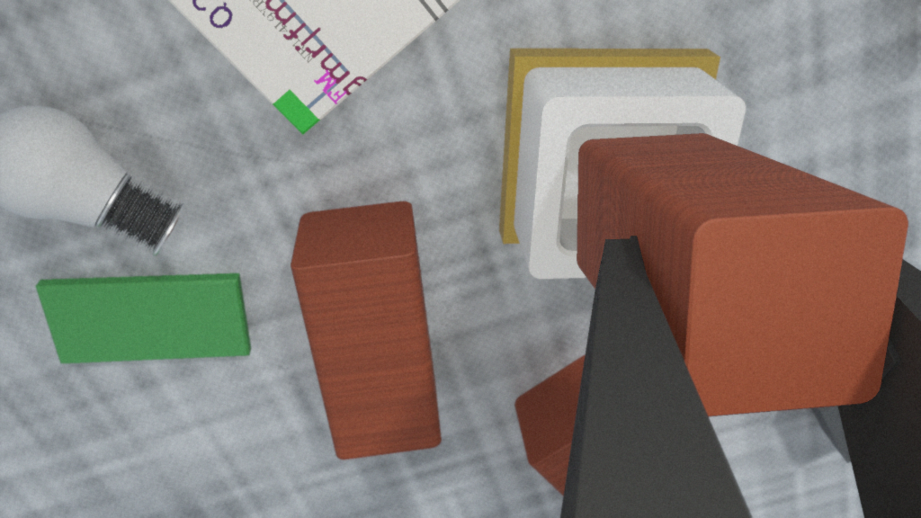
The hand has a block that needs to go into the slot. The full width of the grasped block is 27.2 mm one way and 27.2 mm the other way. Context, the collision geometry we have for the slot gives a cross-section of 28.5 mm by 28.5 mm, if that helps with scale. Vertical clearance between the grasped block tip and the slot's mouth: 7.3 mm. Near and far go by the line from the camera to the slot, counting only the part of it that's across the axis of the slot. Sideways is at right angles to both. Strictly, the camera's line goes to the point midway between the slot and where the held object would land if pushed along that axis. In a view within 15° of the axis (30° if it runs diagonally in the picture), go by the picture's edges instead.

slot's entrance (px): (632, 192)
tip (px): (643, 203)
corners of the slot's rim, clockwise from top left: (572, 128), (711, 127), (685, 250), (559, 253)
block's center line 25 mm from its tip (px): (692, 241)
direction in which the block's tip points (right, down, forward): [-0.09, -0.32, 0.94]
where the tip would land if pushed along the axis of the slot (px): (632, 188)
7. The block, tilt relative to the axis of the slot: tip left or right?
left
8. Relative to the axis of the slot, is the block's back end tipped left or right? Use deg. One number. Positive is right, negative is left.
7
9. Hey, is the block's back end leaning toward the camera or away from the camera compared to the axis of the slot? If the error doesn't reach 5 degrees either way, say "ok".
toward
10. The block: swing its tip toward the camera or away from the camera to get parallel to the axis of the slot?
toward
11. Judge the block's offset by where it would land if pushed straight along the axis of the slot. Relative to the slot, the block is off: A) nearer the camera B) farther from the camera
A
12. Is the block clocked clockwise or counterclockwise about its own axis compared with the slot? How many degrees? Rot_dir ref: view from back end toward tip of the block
counterclockwise, 3 degrees
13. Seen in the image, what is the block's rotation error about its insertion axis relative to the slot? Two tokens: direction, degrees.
anticlockwise 3
